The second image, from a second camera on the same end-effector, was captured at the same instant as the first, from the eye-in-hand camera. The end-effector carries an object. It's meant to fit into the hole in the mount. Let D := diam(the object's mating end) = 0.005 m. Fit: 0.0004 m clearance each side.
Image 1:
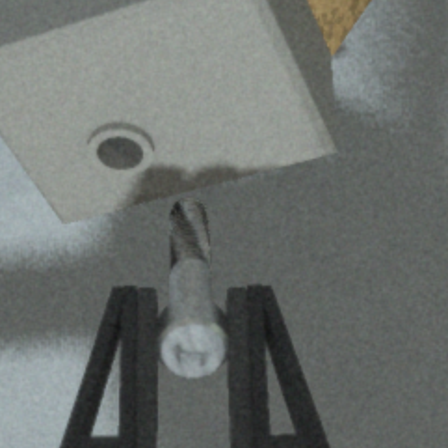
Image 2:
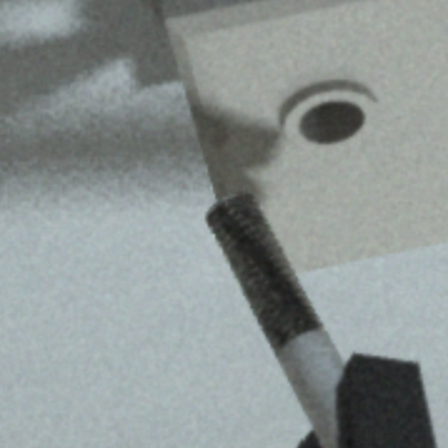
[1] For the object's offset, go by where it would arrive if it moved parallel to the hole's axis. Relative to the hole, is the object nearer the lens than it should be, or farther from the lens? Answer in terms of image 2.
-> Farther

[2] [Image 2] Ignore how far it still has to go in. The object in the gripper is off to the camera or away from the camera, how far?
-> Away from the camera, 5.4 mm.

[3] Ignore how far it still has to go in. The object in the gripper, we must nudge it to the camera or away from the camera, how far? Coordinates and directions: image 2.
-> To the camera, 5.4 mm.

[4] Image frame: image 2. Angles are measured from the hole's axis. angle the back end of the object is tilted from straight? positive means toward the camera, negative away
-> -9.7°

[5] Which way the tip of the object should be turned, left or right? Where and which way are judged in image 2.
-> It should be turned to the right.

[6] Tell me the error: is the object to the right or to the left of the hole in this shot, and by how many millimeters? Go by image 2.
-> To the left, 10.3 millimeters

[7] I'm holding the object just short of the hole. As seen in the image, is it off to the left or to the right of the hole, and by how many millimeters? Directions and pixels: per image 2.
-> To the left, 10.3 mm
